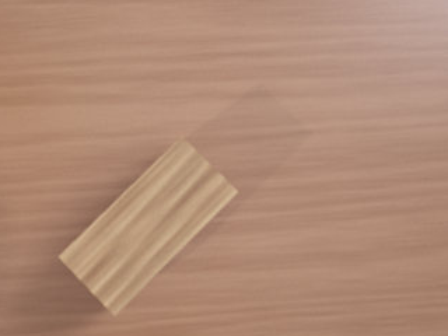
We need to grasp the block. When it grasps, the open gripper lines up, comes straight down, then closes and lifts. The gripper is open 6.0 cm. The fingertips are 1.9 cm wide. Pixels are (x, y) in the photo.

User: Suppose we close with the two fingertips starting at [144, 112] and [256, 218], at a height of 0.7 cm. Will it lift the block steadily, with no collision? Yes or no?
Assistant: Yes
